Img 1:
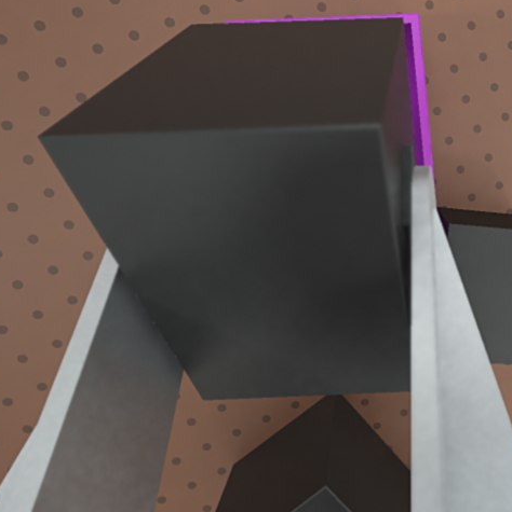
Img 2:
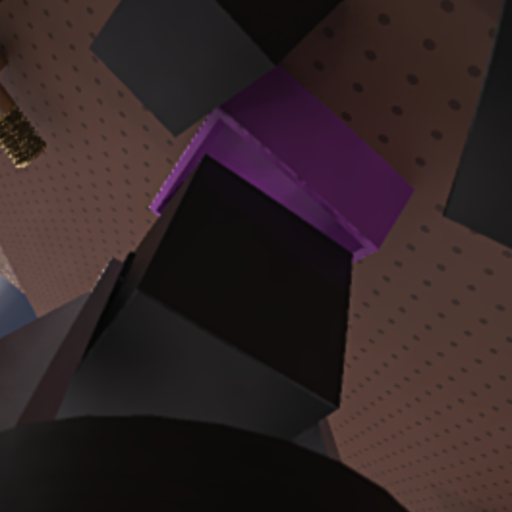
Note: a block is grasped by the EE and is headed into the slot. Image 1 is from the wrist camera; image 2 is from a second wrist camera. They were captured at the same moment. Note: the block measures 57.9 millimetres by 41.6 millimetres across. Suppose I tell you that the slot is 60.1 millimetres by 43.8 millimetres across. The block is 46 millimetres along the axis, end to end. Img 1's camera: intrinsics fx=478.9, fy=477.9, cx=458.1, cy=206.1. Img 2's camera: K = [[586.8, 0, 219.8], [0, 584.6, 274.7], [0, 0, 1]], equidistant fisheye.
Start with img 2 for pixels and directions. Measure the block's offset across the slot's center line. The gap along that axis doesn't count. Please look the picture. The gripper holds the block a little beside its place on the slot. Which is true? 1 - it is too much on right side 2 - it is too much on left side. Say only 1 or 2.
1
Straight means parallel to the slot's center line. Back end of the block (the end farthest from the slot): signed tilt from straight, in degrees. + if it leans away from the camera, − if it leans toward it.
-26°
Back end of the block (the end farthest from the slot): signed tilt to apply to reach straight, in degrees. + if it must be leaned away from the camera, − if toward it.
26°
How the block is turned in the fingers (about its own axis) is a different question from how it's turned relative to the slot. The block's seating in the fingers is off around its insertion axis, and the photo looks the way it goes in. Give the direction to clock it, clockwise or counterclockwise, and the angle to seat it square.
counterclockwise, 2°
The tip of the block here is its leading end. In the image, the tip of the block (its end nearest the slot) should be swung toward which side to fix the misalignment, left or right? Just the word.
right
